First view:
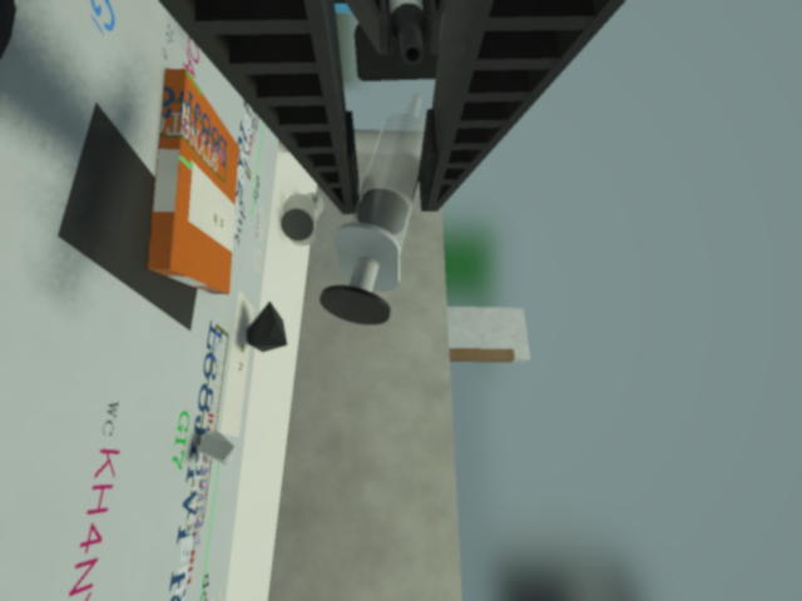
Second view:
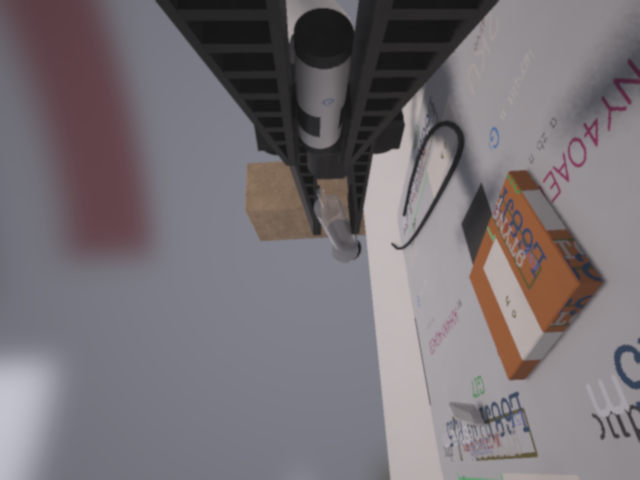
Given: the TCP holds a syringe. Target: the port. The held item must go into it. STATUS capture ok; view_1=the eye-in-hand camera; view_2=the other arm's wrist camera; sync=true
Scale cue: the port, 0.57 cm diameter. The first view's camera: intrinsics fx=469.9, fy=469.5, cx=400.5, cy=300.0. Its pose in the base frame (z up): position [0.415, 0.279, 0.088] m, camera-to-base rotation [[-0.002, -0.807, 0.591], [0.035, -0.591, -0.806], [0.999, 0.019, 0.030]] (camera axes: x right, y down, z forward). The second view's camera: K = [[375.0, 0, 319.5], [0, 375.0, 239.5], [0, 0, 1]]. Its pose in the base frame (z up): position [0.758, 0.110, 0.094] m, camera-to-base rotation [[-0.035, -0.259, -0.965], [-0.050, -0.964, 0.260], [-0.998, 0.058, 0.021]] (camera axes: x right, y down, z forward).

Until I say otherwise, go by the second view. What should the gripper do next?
Swing the syringe's tail end 16° to the left and 8° further from the camera, pivoting on its leading end. Shift the syringe 1.5 mm to the left and 3.4 mm nearer to the camera. Then slide it straight in.
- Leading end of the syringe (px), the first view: (415, 98)
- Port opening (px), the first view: (412, 54)
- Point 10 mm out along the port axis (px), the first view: (414, 67)
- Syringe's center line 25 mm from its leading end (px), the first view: (401, 149)
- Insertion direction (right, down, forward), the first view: [-0.06, -0.81, 0.59]
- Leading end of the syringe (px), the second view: (319, 191)
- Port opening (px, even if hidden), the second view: (318, 165)
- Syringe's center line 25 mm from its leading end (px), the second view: (330, 212)
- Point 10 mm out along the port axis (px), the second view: (317, 175)
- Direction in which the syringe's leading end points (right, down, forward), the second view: [-0.25, -0.39, -0.89]
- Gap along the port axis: 37.3 mm
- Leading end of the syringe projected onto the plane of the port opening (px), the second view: (321, 158)
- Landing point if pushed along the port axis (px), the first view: (408, 46)
